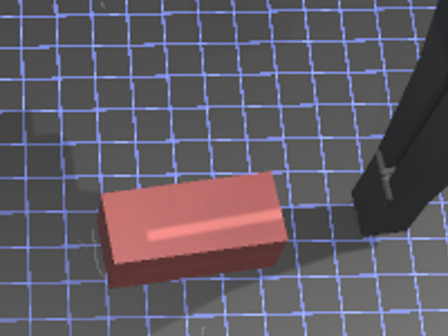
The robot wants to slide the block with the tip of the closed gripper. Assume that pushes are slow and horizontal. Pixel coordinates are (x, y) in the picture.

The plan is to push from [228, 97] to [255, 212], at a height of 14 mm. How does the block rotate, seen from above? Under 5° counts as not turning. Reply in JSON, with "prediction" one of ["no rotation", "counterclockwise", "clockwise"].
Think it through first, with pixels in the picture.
In the picture, it goes mostly down.
The center of mass is at [189, 230]. Projected to the push's height, it's at [190, 225].
The push's line passes right of the center of mass.
Pushing down, right of the center of mass, turns it clockwise.
Answer: {"prediction": "clockwise"}
